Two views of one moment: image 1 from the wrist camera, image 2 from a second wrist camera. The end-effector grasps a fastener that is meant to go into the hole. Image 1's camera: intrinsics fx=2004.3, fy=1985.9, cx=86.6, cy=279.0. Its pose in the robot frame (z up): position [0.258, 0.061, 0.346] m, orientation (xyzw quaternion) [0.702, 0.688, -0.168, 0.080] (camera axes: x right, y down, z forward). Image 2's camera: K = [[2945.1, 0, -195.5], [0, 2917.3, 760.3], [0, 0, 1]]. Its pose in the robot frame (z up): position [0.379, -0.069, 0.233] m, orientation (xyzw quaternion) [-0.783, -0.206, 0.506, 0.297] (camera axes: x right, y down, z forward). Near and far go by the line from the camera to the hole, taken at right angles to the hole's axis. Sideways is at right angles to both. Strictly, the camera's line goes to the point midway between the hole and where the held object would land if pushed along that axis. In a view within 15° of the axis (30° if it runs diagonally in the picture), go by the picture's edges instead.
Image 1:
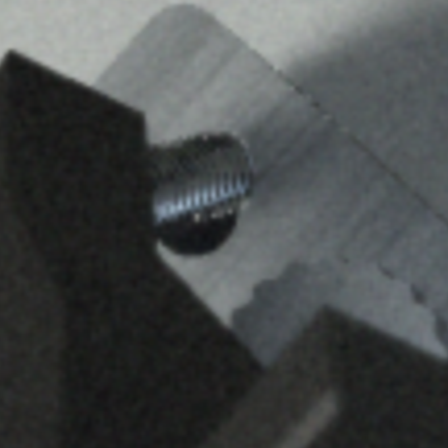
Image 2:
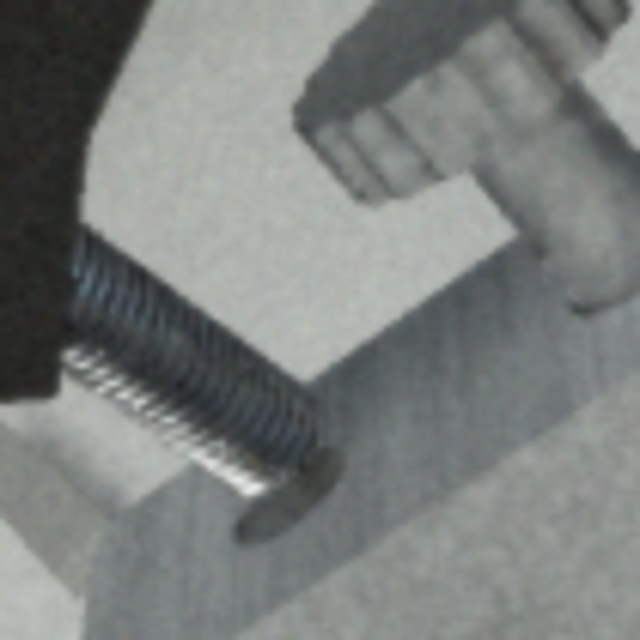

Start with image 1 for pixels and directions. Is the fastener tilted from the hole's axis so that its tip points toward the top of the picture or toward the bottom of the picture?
up
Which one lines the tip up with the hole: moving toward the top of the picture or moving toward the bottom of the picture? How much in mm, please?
down, 4.7 mm
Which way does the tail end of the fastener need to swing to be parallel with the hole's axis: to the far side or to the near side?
near side
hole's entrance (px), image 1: [193, 212]
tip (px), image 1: [222, 171]
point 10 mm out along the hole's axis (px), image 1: [160, 195]
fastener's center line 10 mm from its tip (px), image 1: [158, 187]
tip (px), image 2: [273, 441]
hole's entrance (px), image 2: [290, 496]
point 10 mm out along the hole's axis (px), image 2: [185, 379]
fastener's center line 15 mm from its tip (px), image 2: [120, 332]
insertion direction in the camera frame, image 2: [0.67, 0.67, 0.31]
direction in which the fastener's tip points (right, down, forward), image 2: [0.69, 0.36, 0.62]
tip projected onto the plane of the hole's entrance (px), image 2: [290, 461]
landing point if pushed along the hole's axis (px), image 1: [228, 174]
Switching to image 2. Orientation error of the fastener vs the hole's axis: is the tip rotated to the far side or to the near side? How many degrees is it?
far side, 24°
